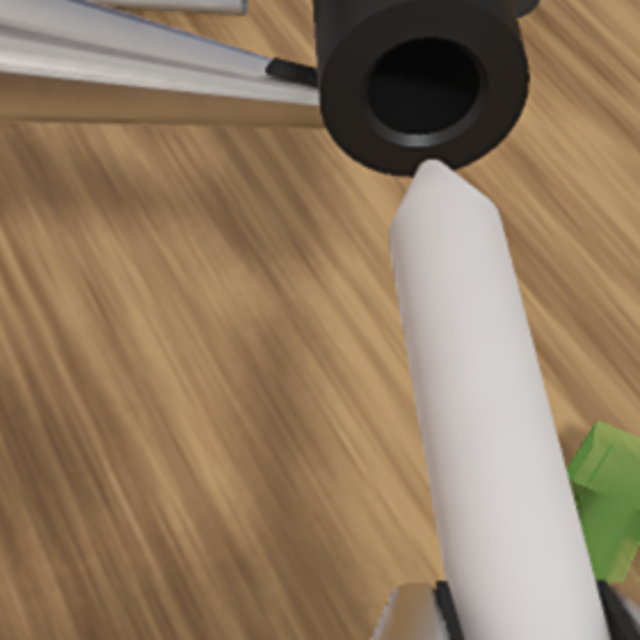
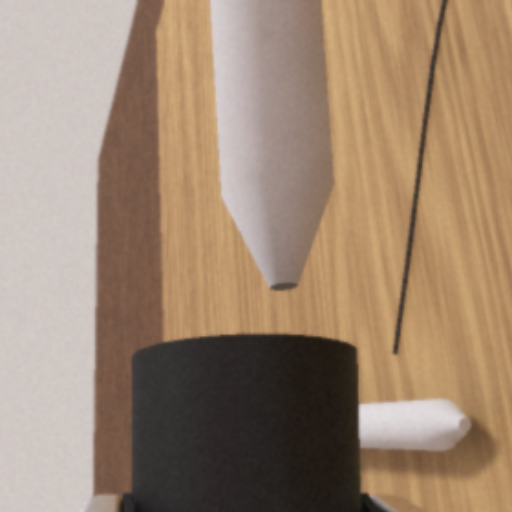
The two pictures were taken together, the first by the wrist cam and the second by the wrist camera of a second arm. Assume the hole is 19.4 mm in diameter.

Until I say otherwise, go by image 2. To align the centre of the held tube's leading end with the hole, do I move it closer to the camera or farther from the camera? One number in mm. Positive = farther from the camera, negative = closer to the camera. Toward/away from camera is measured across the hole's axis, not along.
-2.0
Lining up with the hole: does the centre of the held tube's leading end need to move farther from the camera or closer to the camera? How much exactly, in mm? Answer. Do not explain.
Closer, 2.0 mm
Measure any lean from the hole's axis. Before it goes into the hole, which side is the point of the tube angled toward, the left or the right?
It's angled toward the right.
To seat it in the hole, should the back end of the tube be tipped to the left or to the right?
right
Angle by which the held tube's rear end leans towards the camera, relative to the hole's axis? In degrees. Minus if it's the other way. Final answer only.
-1
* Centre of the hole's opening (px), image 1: [424, 93]
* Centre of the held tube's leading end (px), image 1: [431, 170]
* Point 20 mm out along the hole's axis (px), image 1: [435, 168]
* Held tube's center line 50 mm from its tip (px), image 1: [476, 381]
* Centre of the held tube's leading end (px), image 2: [283, 286]
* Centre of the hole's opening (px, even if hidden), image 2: [242, 356]
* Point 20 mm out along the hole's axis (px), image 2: [240, 236]
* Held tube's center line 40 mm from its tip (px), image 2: [268, 56]
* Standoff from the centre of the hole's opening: 11.7 mm
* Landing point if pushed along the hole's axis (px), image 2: [285, 357]
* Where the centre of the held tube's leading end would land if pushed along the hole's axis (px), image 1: [424, 127]
